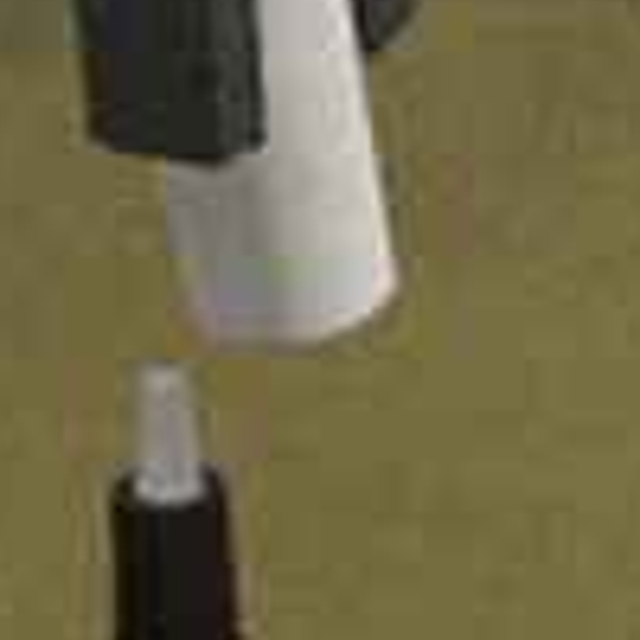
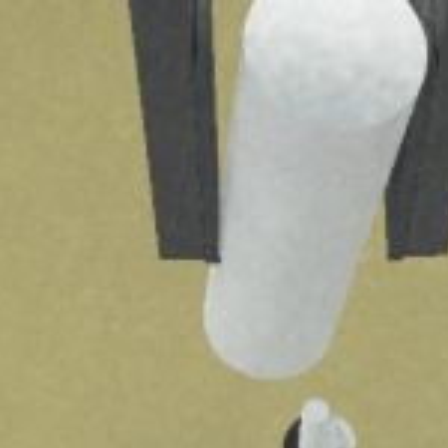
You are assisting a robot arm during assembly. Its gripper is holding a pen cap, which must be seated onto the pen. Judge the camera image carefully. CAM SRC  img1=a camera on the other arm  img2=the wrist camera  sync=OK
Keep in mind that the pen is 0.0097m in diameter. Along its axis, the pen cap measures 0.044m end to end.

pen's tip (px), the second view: [315, 410]
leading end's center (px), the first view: [293, 294]
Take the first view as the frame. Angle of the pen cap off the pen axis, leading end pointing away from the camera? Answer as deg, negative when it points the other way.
8.4
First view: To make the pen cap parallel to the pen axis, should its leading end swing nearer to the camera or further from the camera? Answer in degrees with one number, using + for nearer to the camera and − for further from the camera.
8.4
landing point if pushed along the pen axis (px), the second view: [273, 348]
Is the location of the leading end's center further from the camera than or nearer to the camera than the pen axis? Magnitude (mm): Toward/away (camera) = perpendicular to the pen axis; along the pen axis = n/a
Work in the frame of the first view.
0.0 mm
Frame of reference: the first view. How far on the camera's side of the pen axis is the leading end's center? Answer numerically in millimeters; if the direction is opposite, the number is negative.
0.0
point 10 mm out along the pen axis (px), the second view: [310, 365]
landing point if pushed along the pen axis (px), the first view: [295, 374]
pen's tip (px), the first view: [163, 378]
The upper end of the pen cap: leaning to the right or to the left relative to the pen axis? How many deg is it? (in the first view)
8.9° left
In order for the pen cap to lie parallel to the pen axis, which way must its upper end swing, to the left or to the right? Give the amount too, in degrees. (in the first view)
8.9° right
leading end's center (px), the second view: [268, 319]
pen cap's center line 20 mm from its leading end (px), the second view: [293, 218]
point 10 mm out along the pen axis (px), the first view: [155, 244]
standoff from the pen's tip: 6.1 mm
